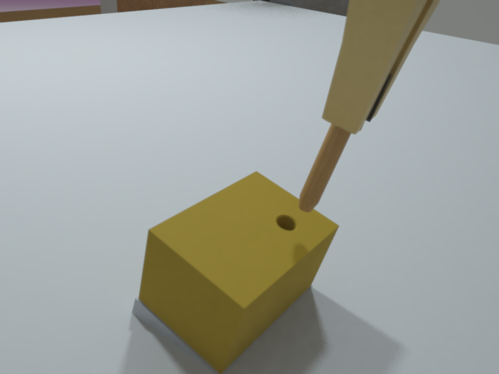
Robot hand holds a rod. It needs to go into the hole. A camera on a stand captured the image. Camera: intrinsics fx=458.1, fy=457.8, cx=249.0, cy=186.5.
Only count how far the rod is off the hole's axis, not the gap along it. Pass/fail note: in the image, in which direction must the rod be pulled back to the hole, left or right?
Left
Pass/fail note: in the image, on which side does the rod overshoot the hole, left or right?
Right
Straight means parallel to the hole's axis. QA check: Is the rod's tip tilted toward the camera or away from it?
The tip is tilted 6° toward the camera.
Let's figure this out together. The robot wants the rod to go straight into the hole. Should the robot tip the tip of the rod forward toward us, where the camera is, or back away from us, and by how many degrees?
Back away from us, 6 degrees.
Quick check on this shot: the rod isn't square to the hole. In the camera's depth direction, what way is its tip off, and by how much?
Toward the camera, 6°
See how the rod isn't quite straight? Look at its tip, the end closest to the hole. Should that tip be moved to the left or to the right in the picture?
Right
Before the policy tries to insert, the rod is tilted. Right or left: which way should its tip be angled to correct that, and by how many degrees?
Right, 2 degrees
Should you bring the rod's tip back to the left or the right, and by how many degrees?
The right, 2°
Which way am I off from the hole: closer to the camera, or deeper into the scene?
Closer to the camera.
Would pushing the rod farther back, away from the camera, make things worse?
No
